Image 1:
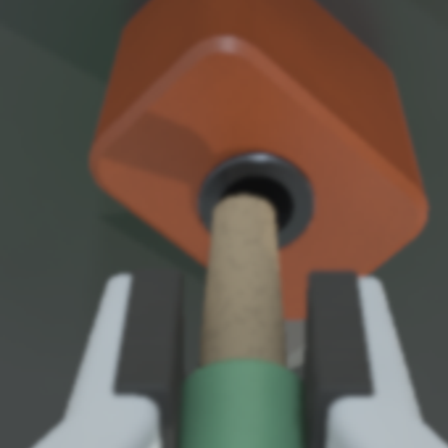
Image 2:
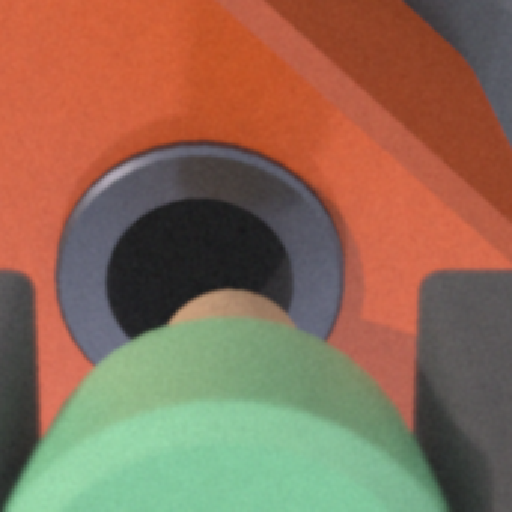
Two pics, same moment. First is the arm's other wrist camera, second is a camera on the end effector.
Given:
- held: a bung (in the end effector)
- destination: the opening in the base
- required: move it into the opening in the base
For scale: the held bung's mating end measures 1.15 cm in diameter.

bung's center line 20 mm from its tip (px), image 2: (229, 463)
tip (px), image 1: (243, 214)

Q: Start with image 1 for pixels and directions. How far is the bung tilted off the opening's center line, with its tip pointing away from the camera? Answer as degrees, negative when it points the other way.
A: -19.3

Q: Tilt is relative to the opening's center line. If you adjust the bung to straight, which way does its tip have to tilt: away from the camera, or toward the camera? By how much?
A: Away from the camera, 19.3 degrees
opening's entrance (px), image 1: (256, 207)

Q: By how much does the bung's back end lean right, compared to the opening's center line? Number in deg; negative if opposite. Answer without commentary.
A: 0.3
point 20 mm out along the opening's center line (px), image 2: (192, 483)
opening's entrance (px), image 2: (199, 284)
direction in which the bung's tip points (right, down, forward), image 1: [-0.01, -0.72, 0.69]
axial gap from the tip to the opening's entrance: 5.5 mm
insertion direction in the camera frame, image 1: [-0.01, -0.45, 0.89]

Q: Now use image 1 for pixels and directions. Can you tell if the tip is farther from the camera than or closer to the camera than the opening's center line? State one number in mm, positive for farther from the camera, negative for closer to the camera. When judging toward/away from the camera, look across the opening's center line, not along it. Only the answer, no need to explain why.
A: -2.4

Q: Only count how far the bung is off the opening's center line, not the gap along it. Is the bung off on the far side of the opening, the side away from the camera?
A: No
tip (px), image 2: (231, 366)
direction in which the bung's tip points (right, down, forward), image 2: [0.01, 0.07, 1.00]
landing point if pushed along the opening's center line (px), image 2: (231, 318)
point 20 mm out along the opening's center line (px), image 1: (257, 289)
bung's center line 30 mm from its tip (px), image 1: (243, 404)
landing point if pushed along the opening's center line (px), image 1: (243, 194)

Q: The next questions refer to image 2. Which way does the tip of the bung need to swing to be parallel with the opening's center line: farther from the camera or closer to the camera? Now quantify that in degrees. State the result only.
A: closer, 19.3°

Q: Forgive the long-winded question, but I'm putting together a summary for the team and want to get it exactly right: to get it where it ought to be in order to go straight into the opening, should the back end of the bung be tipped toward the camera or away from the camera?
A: Away
